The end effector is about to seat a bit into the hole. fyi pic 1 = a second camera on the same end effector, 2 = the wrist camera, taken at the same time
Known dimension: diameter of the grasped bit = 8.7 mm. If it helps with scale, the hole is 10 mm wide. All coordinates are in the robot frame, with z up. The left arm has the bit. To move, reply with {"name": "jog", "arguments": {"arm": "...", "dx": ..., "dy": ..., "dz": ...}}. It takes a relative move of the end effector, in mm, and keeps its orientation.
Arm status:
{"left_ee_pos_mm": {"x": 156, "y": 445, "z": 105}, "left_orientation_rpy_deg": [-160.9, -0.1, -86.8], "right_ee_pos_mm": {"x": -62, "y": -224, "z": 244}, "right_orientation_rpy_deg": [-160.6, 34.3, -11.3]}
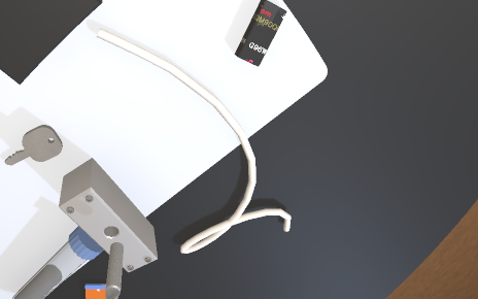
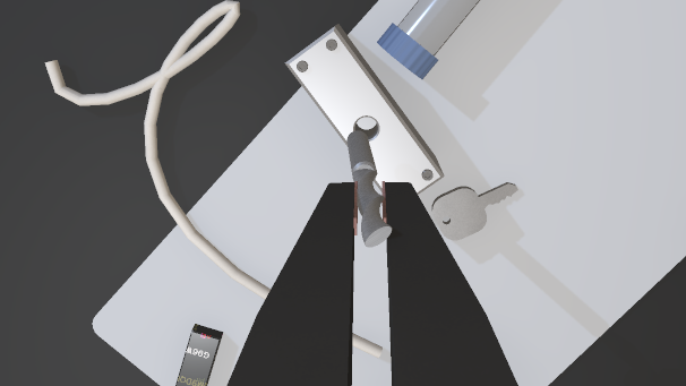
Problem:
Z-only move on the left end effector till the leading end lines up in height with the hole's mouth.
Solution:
{"name": "jog", "arguments": {"arm": "left", "dx": 0, "dy": 0, "dz": -15}}
